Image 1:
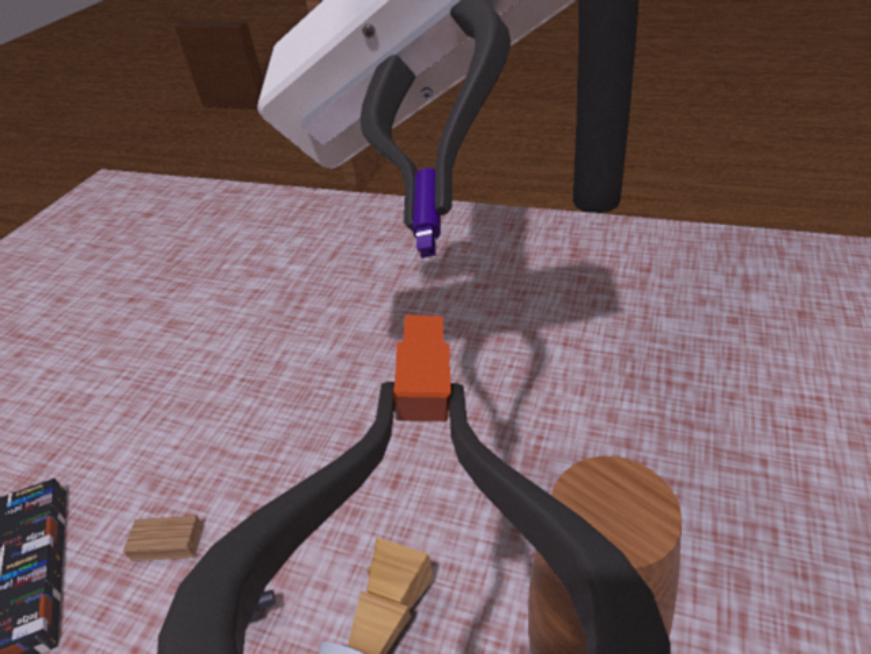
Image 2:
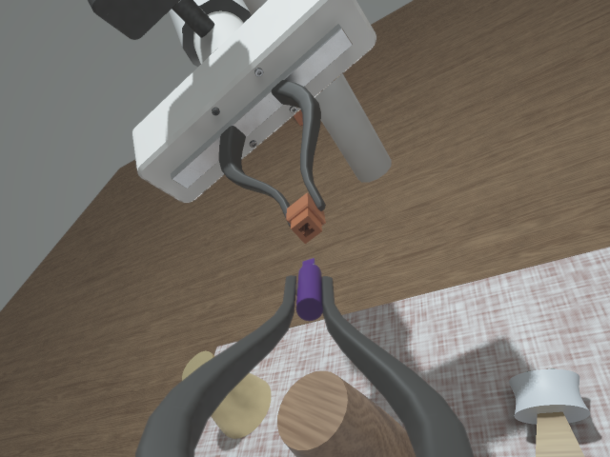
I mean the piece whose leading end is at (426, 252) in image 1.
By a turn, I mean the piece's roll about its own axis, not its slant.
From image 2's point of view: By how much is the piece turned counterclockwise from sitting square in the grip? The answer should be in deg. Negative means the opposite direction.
21
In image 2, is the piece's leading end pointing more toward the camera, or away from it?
Away
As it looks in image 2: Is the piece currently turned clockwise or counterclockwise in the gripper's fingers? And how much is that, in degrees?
21° counterclockwise
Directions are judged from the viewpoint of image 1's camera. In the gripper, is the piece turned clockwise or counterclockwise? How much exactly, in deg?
21° clockwise
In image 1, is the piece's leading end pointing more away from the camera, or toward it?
Toward
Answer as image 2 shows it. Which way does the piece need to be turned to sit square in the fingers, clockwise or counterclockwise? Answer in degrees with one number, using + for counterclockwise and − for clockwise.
-21
